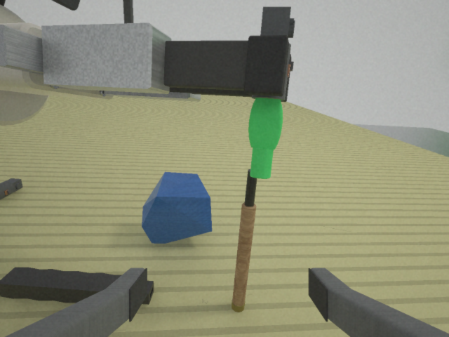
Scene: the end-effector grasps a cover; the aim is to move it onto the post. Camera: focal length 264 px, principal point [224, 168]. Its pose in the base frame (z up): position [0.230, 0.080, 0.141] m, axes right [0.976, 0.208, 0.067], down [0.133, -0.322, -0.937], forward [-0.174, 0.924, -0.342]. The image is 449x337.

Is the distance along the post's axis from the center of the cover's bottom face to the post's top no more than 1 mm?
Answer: yes
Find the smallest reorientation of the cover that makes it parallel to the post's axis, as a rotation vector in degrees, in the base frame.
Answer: [10, 1, 0]
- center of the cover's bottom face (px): [260, 176]
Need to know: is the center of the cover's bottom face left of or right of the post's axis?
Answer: right
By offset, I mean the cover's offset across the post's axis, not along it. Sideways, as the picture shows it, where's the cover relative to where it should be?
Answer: Too far right
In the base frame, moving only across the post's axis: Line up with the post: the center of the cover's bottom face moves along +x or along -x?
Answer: -x
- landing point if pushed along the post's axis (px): [259, 178]
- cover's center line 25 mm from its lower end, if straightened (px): [266, 125]
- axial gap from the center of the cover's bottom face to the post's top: 1 mm
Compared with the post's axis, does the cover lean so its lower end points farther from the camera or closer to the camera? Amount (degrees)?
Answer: 10° closer
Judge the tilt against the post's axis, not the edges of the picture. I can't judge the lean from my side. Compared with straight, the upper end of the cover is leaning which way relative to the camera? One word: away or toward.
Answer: away
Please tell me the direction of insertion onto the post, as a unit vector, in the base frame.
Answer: [0.00, 0.00, -1.00]
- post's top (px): [252, 170]
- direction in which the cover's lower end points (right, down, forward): [-0.08, 0.98, 0.18]
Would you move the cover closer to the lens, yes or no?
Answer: No
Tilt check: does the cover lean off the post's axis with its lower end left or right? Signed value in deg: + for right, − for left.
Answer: 1
